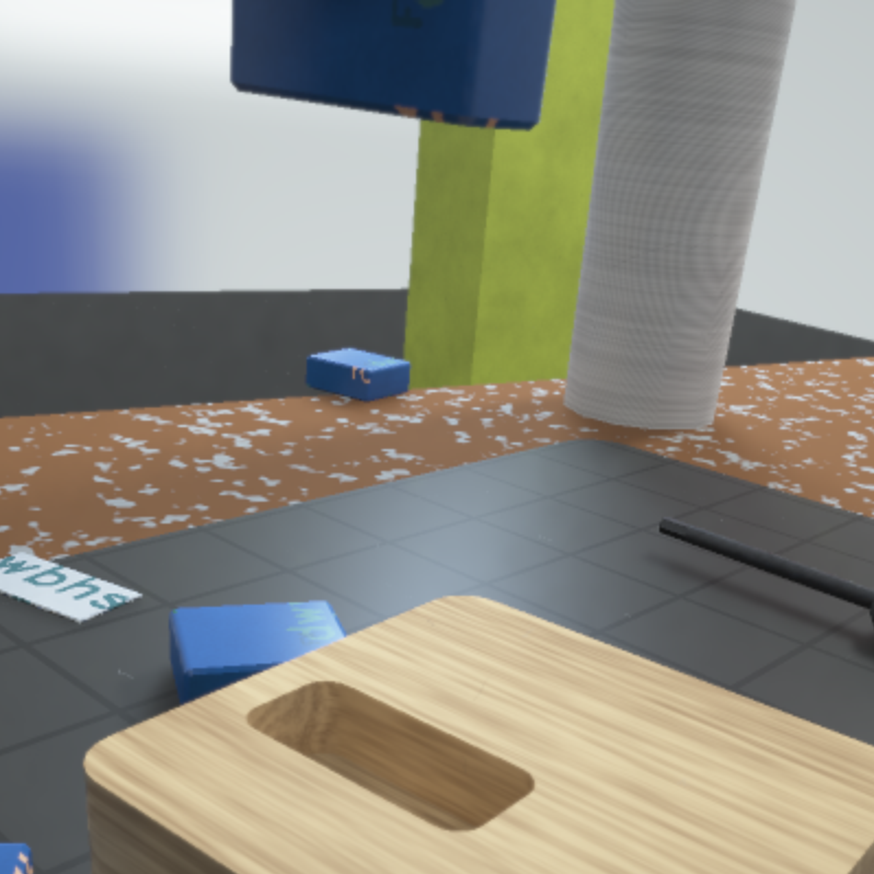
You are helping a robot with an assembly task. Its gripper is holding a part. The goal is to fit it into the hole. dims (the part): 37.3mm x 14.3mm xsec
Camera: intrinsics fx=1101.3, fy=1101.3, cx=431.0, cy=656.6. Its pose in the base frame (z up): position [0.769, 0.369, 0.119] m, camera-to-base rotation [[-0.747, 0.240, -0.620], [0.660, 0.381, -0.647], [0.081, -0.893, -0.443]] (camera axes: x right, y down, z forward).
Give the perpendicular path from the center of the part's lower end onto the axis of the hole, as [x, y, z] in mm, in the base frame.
[-0.9, 8.6, 0.0]
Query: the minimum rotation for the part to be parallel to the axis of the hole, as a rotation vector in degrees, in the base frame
[2, 0, 0]
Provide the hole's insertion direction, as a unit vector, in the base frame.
[0.00, 0.00, -1.00]
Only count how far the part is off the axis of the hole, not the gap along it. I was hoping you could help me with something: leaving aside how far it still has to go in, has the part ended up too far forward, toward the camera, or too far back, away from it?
back
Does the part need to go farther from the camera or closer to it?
Closer to the camera, by 6.0 mm.
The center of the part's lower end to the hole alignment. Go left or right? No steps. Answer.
right
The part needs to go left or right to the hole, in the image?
Right
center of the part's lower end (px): [378, 110]
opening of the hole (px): [386, 748]
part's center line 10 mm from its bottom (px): [385, 11]
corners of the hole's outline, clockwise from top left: [232, 717], [326, 675], [548, 780], [461, 840]
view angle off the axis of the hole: 59 degrees
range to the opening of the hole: 16.0 cm
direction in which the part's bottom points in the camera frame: [-0.11, 0.88, 0.47]
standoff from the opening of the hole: 82.3 mm
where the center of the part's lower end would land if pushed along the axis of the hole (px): [345, 725]
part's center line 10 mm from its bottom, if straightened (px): [383, 10]
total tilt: 2 degrees
